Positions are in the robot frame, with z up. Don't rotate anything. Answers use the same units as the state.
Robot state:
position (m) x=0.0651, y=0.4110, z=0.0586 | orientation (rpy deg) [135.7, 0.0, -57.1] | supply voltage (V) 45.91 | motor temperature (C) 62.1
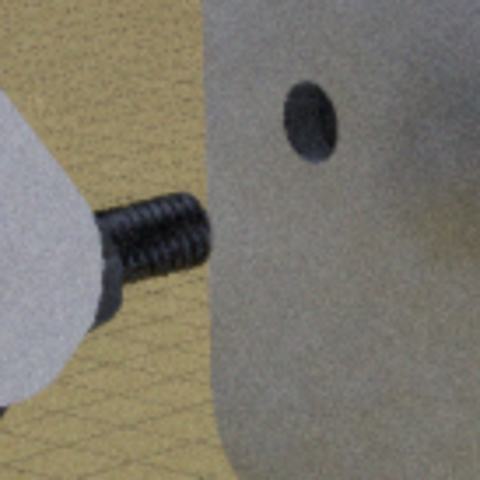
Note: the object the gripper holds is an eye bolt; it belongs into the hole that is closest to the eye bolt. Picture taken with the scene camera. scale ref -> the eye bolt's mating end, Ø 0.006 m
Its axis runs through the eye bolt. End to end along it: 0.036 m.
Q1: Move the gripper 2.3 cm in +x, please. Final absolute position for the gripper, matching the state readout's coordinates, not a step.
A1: x=0.0881, y=0.4110, z=0.0586
